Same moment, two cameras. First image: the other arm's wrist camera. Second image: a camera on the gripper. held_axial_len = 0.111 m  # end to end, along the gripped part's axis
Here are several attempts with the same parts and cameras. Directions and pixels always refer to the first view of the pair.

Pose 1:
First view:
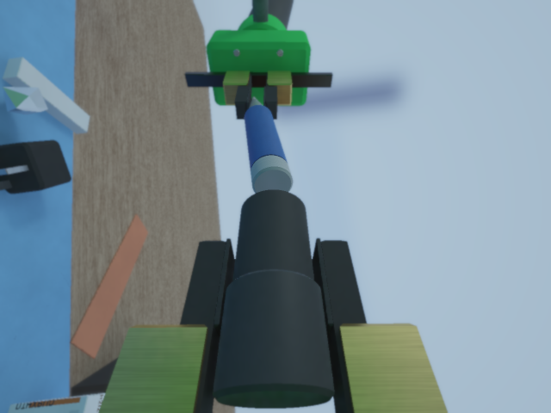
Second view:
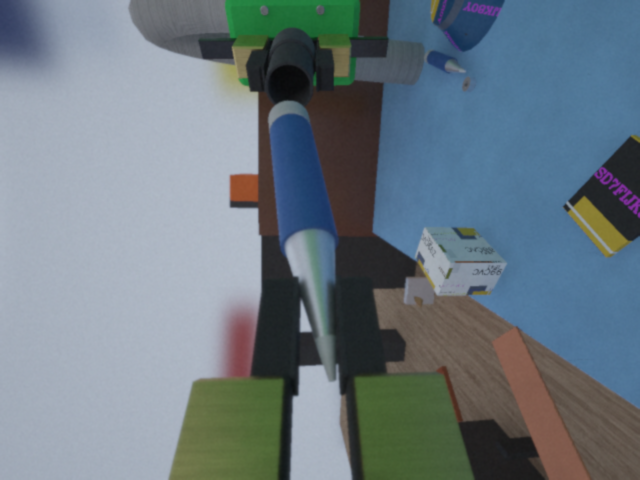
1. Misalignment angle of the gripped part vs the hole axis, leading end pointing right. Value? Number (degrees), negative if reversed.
7.5

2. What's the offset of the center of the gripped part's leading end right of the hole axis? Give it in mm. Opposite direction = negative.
0

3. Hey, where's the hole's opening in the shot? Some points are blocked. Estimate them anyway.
x=273, y=212

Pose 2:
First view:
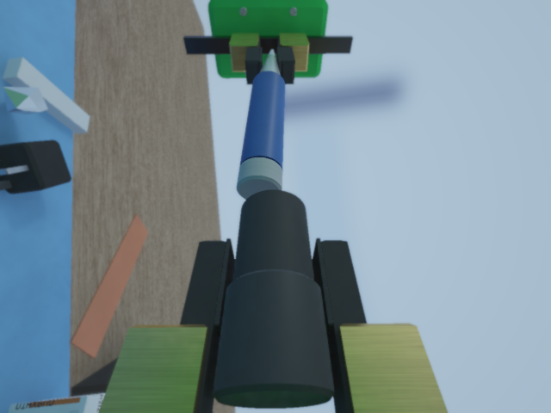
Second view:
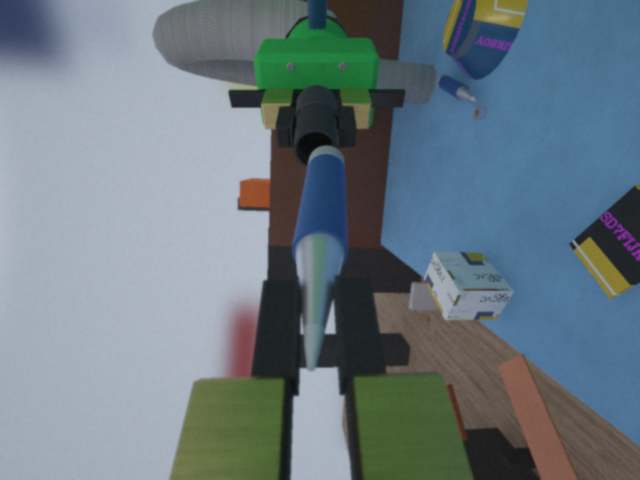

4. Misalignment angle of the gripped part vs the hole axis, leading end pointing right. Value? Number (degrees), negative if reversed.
-2.2

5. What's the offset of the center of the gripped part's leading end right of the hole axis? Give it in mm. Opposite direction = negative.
-6

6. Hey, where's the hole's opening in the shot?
x=273, y=212

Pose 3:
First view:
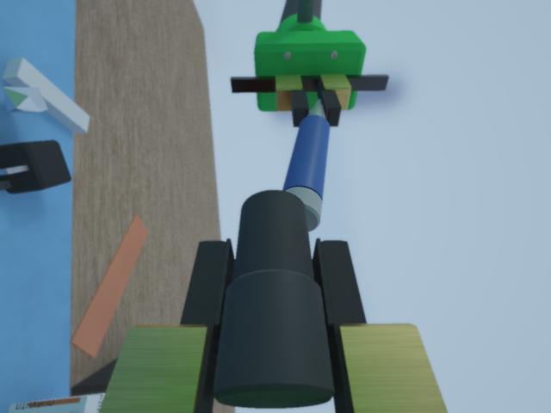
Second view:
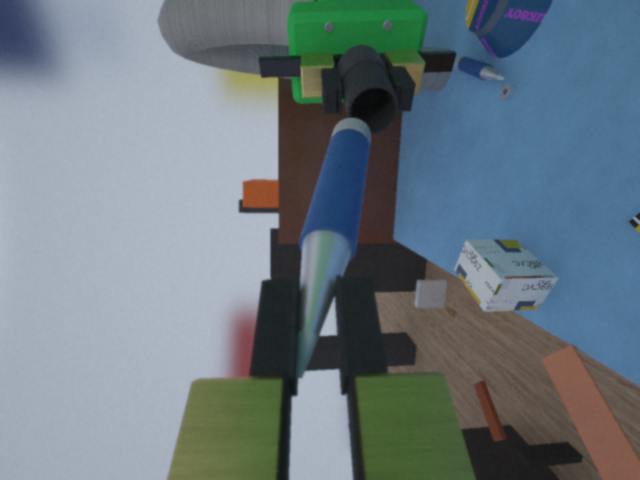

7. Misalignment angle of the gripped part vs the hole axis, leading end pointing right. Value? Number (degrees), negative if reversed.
-11.6

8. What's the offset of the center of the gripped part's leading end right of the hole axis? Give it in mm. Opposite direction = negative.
9

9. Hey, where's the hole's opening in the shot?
x=273, y=212

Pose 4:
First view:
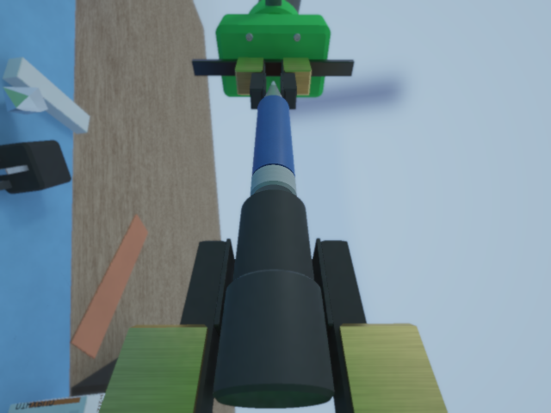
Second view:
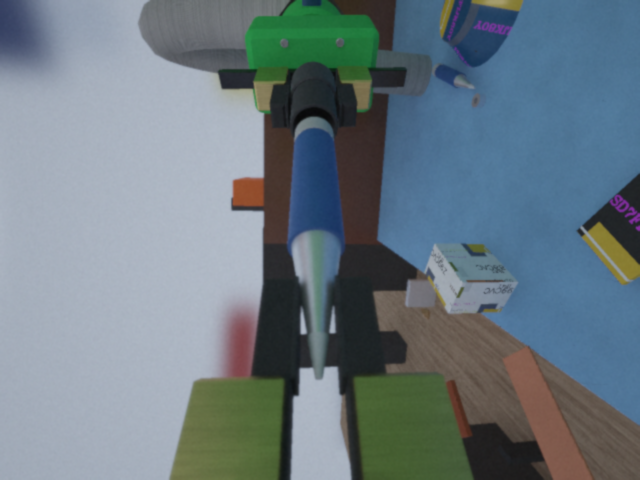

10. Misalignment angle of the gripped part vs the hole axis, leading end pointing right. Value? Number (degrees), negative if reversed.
0.0

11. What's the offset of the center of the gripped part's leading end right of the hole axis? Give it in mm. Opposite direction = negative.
0

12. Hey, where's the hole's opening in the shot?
x=273, y=212

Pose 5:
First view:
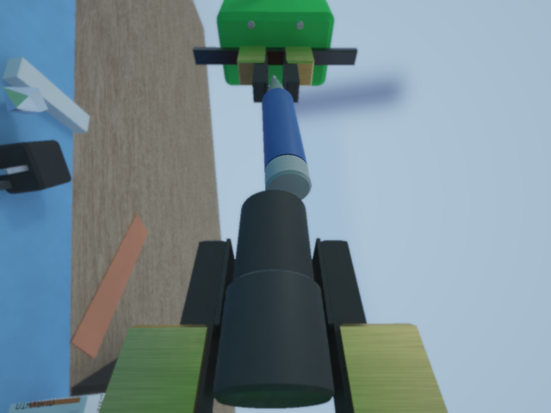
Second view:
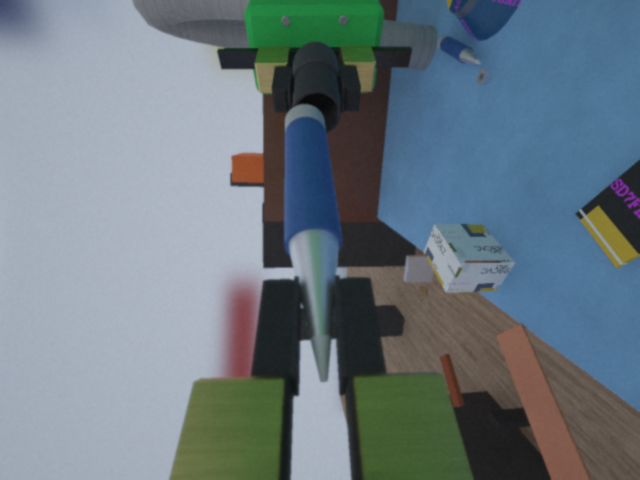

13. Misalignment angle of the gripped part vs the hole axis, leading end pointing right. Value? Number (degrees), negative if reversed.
2.8

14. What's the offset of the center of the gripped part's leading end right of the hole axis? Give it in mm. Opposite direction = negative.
6

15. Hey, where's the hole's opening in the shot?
x=273, y=212

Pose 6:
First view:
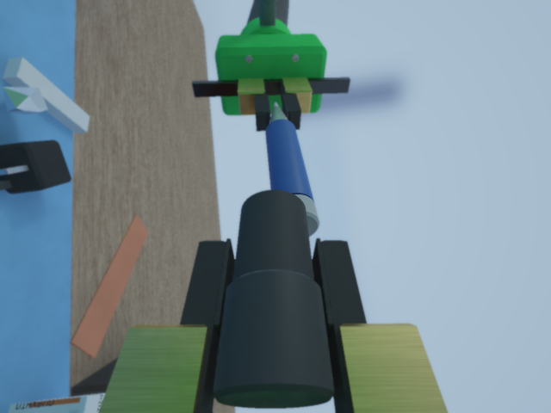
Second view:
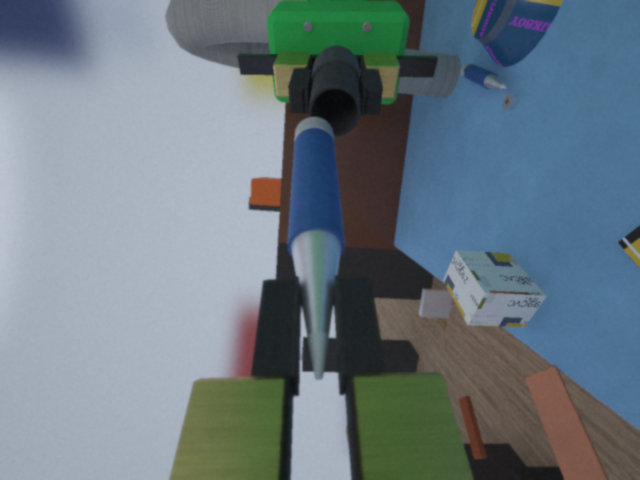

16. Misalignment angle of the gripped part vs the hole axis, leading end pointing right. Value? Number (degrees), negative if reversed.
4.1

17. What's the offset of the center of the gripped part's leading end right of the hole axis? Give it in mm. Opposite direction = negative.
9

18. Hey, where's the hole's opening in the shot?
x=273, y=212
